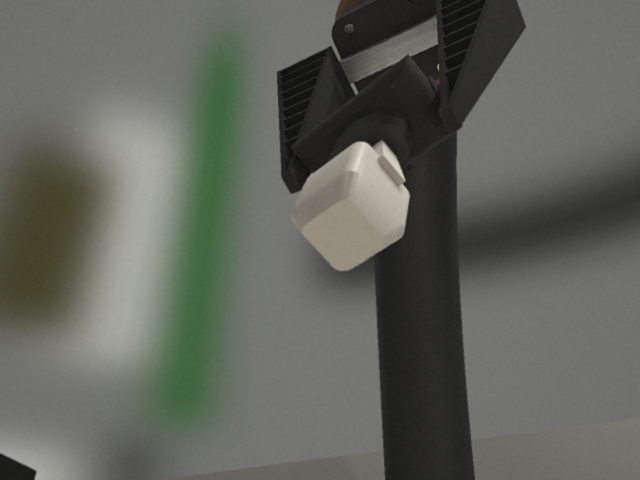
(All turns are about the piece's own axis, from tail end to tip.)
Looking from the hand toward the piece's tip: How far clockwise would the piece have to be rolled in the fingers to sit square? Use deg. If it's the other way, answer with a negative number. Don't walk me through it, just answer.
-14
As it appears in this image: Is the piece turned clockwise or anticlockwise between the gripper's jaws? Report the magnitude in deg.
anticlockwise, 14°
